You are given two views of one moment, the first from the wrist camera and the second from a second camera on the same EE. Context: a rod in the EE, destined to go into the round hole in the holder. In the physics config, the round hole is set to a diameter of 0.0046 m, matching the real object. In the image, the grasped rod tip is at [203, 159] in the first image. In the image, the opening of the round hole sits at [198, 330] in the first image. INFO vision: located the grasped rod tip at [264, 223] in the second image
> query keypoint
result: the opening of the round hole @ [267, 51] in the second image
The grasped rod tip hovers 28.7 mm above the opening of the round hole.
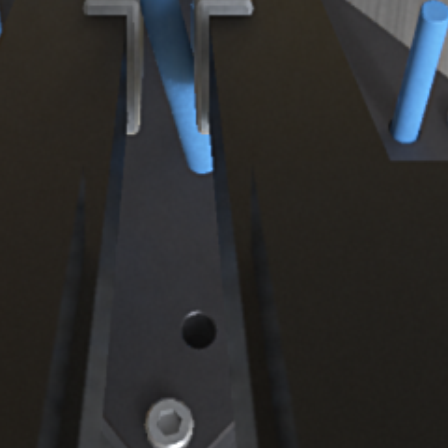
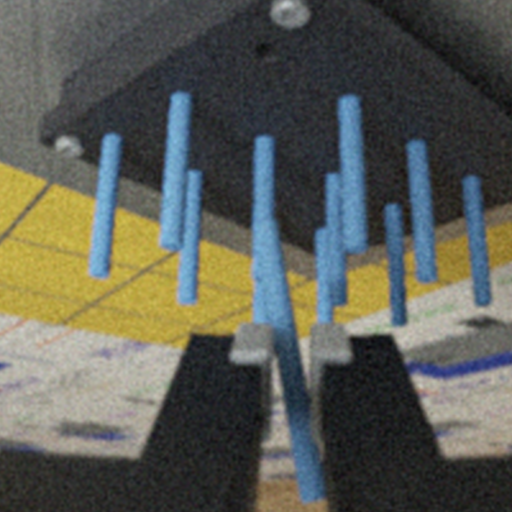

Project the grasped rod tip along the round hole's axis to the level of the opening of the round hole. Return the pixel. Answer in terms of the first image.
[199, 264]
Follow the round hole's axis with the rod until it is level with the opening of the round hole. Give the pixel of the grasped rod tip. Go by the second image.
[267, 81]
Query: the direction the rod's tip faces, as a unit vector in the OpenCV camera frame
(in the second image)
[-0.18, -0.90, 0.40]
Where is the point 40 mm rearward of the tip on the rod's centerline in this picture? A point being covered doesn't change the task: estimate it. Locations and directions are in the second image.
[307, 460]
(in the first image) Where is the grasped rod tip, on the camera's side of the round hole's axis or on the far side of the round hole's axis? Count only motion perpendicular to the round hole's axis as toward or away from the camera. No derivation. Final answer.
Far side
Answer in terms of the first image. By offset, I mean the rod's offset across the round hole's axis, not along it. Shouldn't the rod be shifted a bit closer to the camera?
Yes
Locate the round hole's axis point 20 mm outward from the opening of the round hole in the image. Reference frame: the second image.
[265, 151]
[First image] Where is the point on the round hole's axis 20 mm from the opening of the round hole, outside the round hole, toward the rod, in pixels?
[201, 262]
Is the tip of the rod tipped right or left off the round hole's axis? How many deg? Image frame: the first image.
Right, 10°
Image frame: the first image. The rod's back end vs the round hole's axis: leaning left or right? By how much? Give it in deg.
Left, 10°
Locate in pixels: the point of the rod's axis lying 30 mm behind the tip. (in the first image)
[161, 11]
